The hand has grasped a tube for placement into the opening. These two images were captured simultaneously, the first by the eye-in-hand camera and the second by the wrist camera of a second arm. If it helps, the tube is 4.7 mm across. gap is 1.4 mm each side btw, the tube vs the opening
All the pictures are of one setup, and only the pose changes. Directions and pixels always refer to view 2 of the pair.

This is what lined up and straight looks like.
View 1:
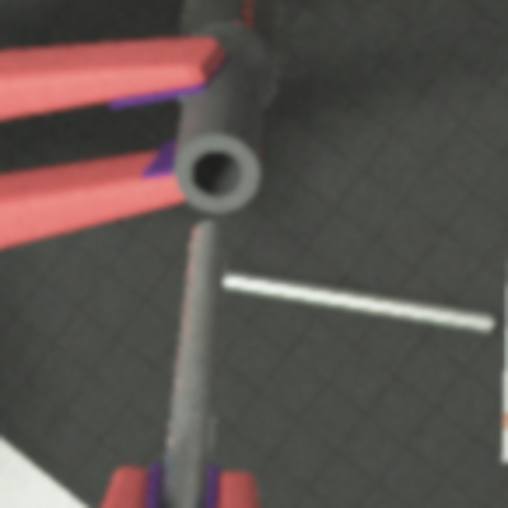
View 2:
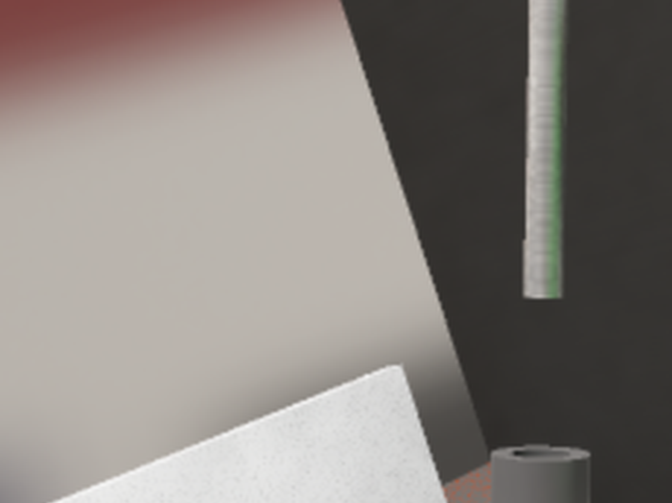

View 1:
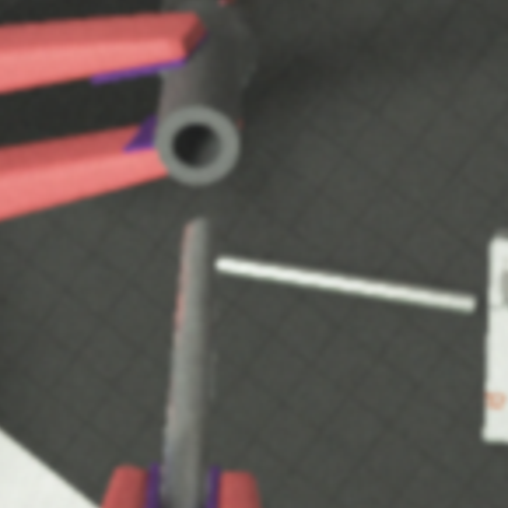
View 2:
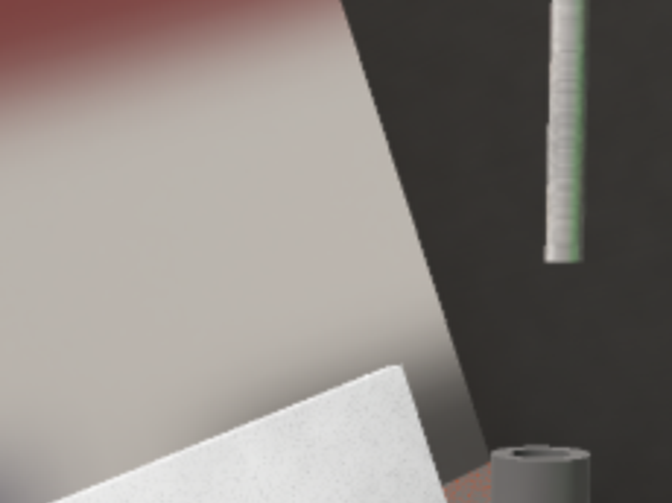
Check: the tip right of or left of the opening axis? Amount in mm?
right, 2.5 mm

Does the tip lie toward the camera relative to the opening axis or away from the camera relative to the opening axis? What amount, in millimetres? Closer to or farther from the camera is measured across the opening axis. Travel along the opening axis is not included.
away, 1.0 mm

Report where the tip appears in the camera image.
[564, 261]

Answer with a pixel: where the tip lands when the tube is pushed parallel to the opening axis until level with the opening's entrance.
[561, 452]

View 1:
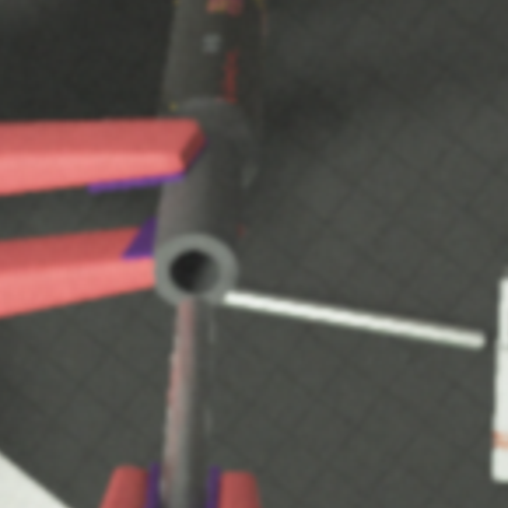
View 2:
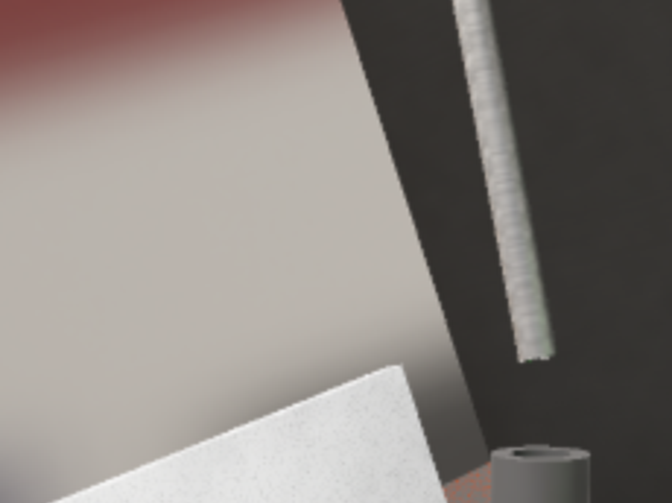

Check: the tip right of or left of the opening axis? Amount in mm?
left, 0.5 mm

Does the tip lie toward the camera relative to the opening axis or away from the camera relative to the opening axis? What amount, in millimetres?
away, 1.1 mm

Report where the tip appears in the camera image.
[538, 358]

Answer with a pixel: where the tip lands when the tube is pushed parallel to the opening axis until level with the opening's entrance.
[536, 452]

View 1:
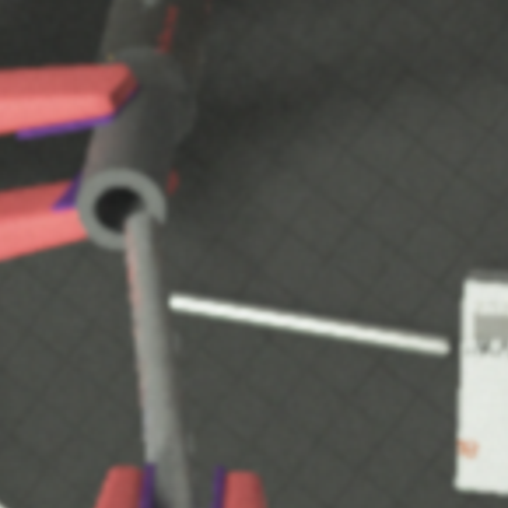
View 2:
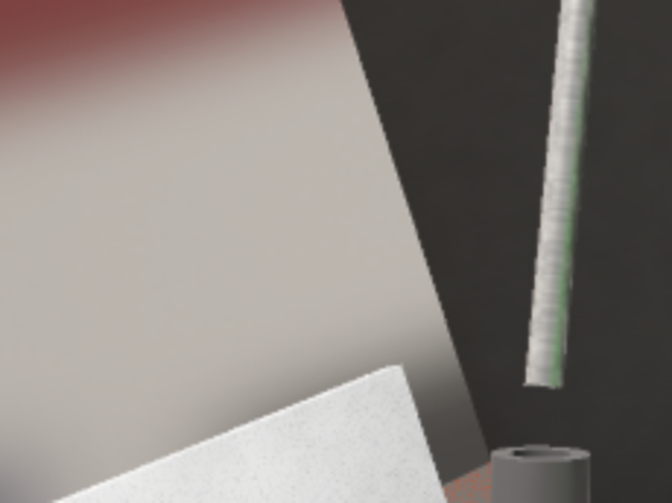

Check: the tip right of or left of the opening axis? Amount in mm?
right, 0.2 mm

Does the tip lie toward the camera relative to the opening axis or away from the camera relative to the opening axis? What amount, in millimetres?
away, 4.0 mm

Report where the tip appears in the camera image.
[544, 385]

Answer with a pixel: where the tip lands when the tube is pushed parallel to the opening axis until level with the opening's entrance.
[542, 448]

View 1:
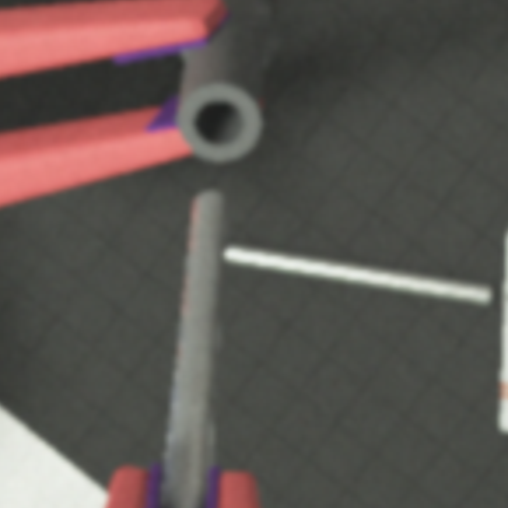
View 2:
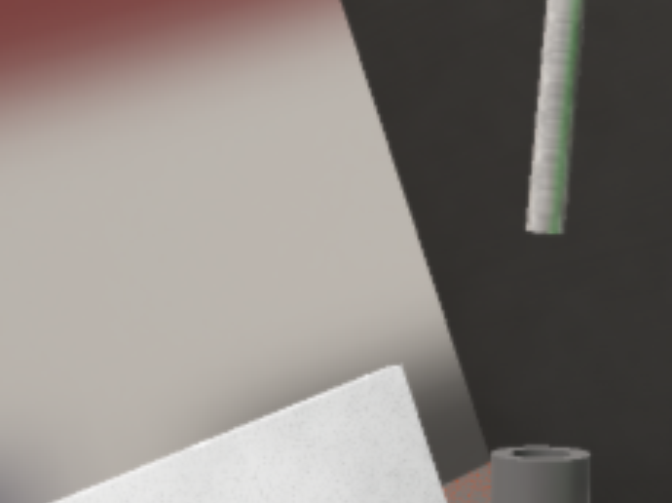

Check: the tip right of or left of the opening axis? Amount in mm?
right, 0.1 mm

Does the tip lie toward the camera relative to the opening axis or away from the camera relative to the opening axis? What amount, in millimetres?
away, 0.2 mm

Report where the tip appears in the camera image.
[545, 232]

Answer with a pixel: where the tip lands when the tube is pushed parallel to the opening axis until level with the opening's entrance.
[541, 453]
